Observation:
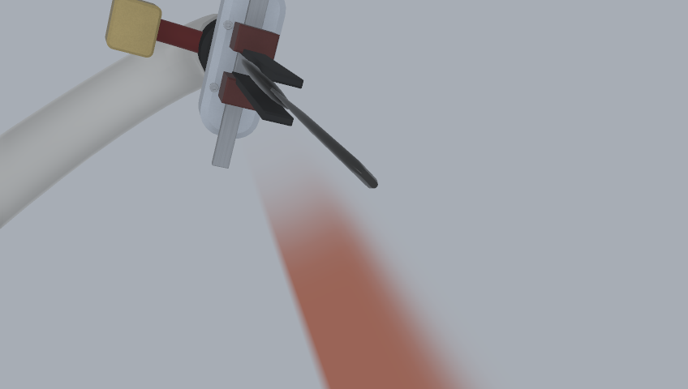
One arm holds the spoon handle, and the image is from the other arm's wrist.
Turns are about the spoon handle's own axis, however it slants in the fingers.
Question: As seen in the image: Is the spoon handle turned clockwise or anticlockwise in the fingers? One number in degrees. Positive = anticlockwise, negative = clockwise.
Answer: -32
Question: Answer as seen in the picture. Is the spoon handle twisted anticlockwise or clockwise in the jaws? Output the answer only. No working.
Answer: Clockwise
